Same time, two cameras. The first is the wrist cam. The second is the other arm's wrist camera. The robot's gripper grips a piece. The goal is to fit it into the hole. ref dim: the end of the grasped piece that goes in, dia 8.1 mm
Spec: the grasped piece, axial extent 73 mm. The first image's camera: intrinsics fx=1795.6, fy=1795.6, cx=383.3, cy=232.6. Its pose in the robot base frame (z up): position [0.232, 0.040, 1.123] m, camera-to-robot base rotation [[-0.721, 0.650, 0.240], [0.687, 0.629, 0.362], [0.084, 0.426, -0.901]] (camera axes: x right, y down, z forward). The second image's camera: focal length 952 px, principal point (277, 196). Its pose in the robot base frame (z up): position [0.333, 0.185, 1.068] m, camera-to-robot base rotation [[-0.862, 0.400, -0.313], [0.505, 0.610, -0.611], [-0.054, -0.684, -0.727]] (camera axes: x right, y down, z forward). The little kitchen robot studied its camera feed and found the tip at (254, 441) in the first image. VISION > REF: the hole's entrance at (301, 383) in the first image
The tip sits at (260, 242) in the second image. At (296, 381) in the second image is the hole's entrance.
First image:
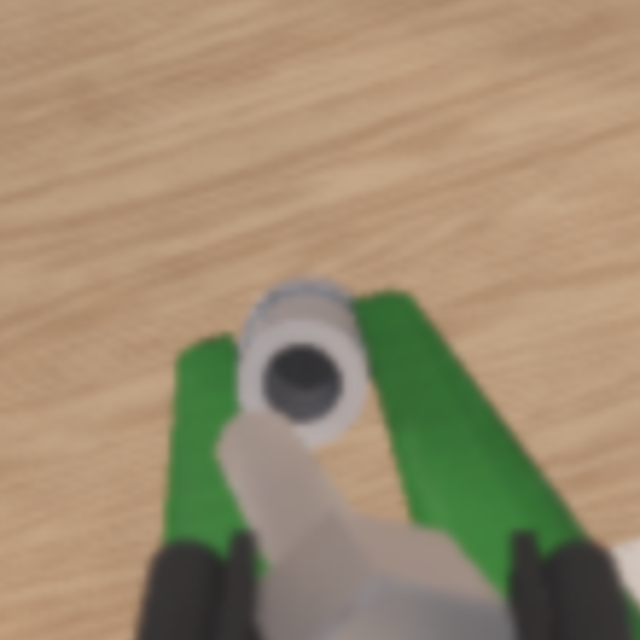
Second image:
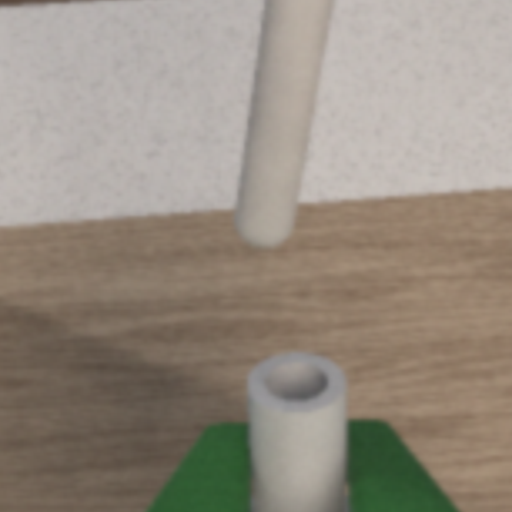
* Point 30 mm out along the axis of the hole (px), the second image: (292, 199)
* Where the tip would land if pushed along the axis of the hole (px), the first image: (266, 400)
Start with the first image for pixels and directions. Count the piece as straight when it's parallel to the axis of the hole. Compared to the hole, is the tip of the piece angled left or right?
Left.
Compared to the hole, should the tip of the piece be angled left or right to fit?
Right.
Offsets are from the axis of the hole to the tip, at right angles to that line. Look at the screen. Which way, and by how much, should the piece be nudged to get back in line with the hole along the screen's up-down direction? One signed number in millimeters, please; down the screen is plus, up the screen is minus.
-2 mm
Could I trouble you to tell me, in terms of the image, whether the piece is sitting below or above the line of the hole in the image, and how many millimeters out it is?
Below, 2 mm
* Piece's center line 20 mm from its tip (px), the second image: (281, 111)
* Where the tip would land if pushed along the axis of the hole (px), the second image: (266, 385)
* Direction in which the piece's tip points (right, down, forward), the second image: [-0.14, 0.86, 0.50]
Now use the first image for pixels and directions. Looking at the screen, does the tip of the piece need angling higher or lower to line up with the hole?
Lower
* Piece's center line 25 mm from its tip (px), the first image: (292, 504)
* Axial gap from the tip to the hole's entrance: 24 mm
